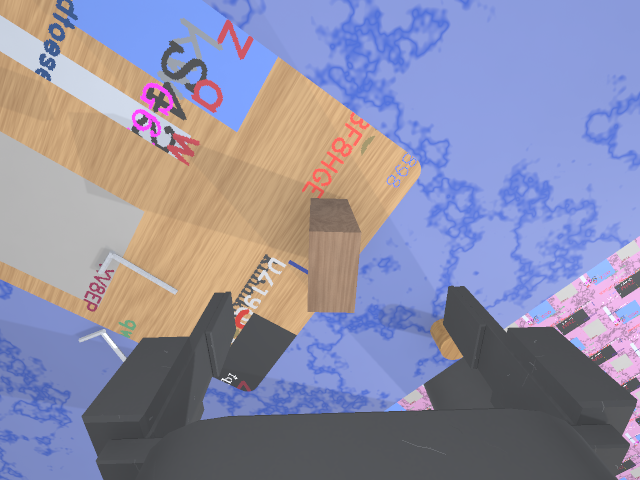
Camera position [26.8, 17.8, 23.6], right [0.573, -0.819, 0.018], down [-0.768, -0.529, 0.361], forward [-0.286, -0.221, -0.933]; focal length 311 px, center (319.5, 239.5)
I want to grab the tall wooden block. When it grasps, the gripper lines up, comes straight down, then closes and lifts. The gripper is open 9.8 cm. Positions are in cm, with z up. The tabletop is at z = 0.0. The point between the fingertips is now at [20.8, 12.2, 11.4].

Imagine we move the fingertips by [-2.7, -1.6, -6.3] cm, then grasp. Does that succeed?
Yes

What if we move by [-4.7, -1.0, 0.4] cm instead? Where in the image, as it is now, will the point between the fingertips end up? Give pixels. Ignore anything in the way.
[300, 389]
